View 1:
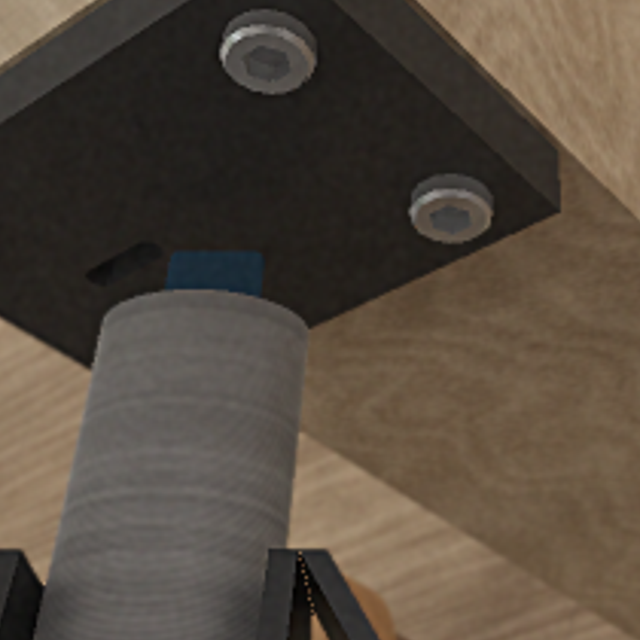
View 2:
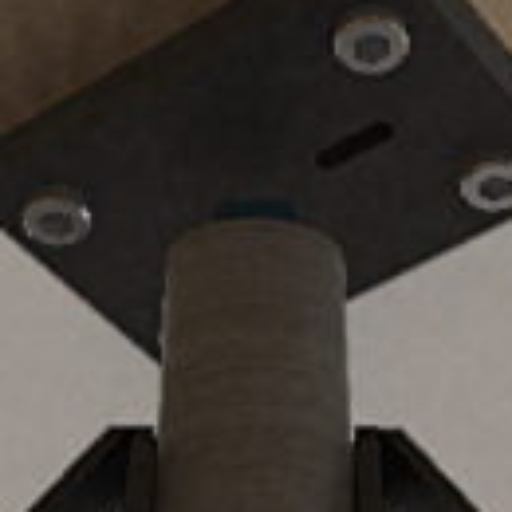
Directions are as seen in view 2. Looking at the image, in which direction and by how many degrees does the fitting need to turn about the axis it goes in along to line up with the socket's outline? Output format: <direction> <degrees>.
counterclockwise 37
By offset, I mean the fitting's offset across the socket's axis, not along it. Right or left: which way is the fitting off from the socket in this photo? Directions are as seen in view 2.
It's off to the left.
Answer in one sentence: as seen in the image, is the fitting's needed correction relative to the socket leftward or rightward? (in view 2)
Its needed correction is rightward.
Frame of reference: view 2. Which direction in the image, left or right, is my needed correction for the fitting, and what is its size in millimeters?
Right, 8.1 mm
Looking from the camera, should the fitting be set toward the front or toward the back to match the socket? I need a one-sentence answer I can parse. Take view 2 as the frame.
It should be set toward the front.
